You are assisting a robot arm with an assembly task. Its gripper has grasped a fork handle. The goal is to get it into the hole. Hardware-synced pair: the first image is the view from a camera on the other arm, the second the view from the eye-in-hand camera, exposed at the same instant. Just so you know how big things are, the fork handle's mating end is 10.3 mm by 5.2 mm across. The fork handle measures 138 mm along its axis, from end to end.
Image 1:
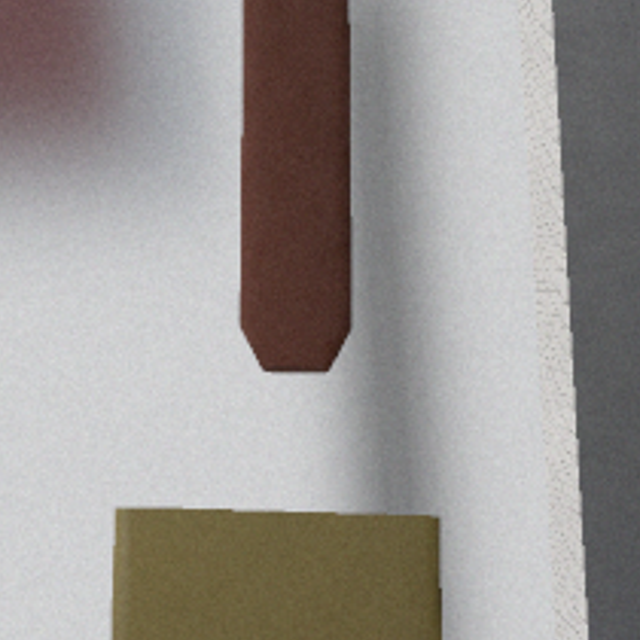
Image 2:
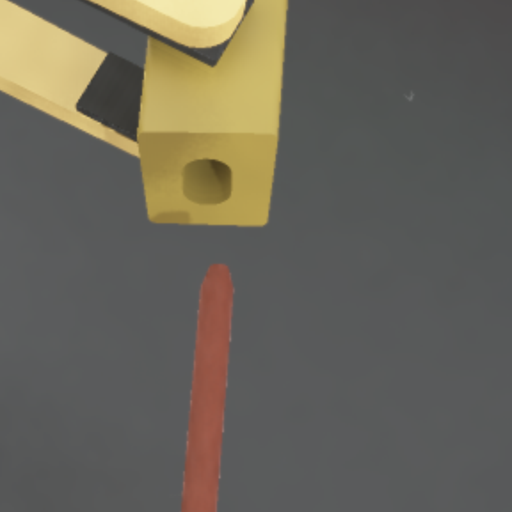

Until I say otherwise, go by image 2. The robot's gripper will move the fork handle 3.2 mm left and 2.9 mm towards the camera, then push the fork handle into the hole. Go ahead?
Yes. It's already straight, so go ahead.
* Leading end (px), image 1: [295, 369]
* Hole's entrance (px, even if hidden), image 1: [265, 523]
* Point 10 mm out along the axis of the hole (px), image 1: [265, 410]
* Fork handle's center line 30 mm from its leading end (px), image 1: [296, 63]
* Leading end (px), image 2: [218, 272]
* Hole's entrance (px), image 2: [206, 183]
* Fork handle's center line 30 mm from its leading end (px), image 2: [204, 450]
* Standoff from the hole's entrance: 14.4 mm
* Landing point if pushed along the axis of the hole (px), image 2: [225, 193]
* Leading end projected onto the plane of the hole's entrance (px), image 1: [295, 528]
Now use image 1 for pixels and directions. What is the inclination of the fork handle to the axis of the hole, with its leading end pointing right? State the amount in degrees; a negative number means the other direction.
0.0
